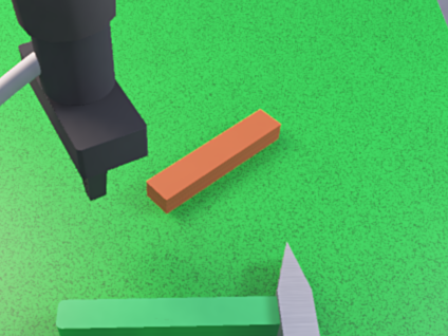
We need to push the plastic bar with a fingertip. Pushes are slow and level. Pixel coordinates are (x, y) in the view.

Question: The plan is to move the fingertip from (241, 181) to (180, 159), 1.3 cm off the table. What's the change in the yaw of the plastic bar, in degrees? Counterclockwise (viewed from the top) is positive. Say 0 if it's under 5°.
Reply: -29
